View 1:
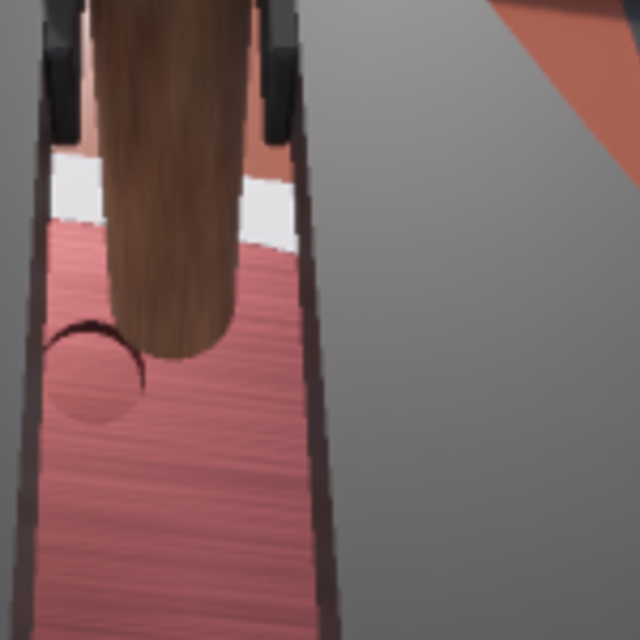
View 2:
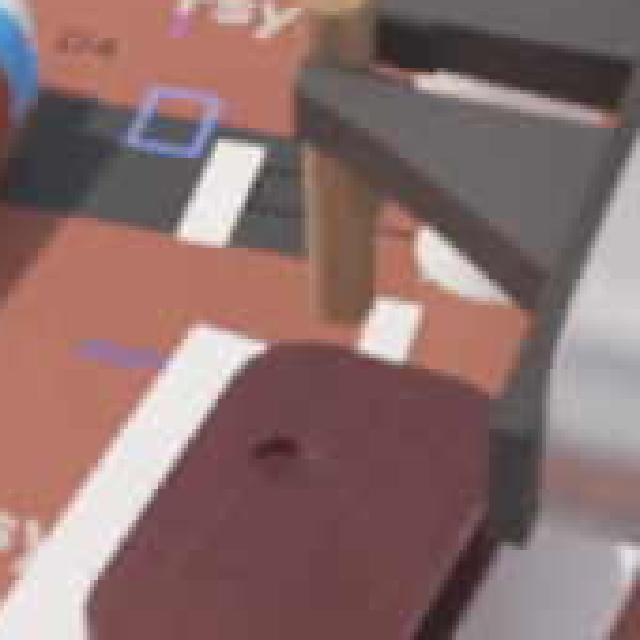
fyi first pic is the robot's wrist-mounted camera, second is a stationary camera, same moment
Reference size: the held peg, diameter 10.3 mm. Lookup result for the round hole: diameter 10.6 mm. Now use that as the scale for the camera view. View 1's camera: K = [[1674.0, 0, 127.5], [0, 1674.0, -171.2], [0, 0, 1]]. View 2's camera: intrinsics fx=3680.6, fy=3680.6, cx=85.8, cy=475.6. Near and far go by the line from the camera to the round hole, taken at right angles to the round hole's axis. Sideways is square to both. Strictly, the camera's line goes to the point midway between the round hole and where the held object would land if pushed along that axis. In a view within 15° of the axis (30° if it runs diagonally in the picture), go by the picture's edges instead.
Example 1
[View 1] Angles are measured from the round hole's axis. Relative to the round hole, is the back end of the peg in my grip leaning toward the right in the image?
No
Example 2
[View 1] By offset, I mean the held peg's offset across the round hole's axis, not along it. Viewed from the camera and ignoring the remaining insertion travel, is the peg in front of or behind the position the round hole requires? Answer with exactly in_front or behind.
in_front
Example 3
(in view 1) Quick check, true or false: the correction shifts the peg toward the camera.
False
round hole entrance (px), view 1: [93, 371]
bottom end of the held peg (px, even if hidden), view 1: [172, 303]
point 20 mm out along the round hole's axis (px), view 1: [124, 284]
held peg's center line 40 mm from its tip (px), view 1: [170, 29]
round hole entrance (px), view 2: [285, 460]
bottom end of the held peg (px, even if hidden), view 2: [343, 303]
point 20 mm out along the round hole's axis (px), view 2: [291, 362]
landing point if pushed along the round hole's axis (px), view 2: [332, 462]
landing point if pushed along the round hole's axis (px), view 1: [114, 443]
